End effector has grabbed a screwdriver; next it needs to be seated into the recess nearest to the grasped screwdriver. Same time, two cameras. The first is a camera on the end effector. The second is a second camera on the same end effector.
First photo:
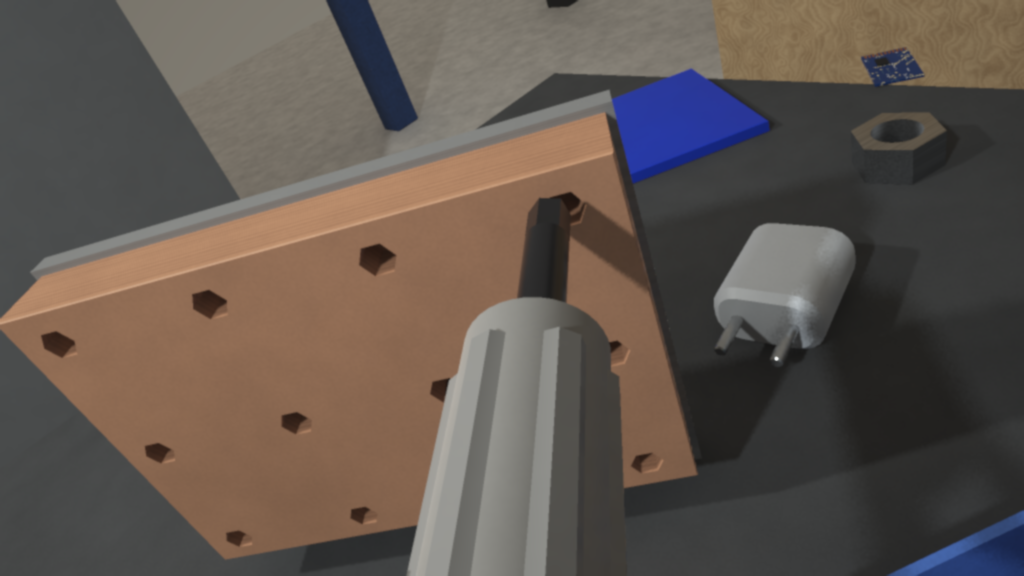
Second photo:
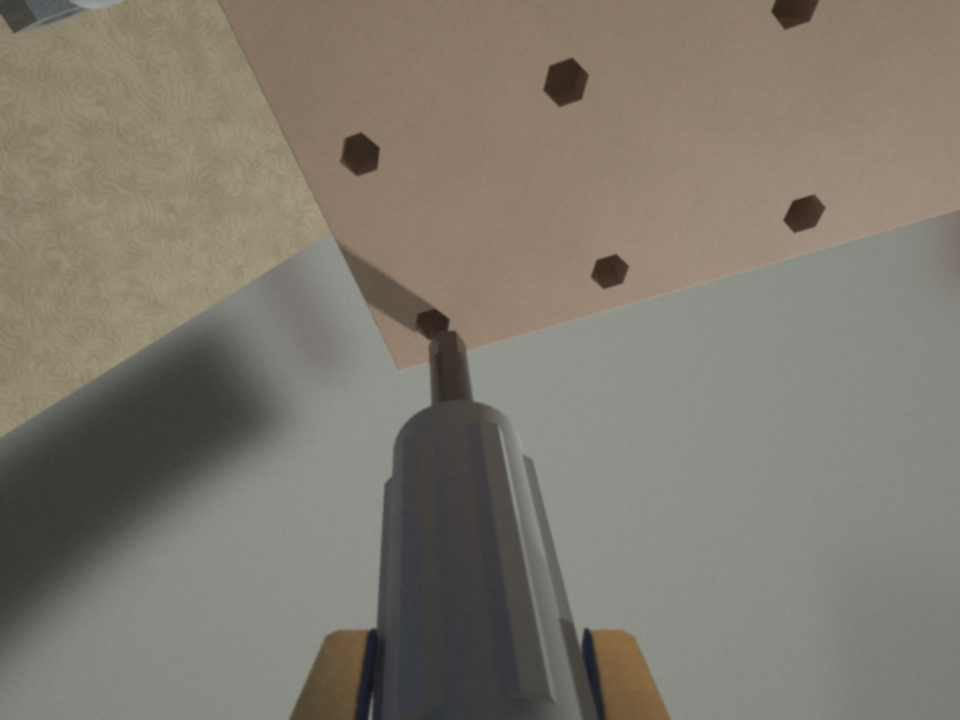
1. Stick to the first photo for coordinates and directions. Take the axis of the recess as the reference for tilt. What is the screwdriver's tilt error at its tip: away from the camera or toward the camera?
The tip is off by 3° toward the camera.

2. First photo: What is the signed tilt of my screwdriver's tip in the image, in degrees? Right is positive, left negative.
4°

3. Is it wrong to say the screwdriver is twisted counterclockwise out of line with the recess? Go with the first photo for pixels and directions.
Yes

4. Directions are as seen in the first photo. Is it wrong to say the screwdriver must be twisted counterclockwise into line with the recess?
No

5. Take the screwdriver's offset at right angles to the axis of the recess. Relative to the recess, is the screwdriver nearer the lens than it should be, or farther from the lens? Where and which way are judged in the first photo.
Nearer

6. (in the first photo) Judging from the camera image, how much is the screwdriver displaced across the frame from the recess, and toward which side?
3.3 mm toward the left

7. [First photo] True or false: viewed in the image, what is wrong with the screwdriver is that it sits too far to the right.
False

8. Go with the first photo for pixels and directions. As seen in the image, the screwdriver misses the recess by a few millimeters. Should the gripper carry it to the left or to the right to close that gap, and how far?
To the right, 3.3 mm
